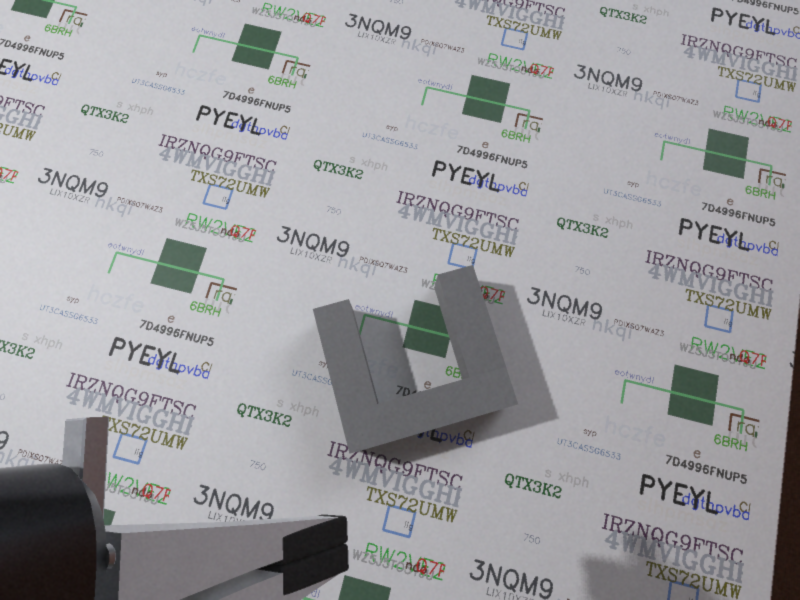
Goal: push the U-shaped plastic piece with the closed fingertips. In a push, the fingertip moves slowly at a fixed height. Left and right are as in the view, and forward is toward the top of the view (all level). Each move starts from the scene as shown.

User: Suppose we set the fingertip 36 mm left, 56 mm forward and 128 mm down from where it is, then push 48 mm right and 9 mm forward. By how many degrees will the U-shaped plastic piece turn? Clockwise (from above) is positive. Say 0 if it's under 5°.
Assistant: 0

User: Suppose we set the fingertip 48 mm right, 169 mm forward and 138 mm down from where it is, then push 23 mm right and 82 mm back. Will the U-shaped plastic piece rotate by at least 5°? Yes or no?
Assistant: Yes

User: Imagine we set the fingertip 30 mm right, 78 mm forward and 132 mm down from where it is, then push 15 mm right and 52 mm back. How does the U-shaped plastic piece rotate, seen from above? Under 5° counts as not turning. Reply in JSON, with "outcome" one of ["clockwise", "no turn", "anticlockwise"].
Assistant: {"outcome": "no turn"}
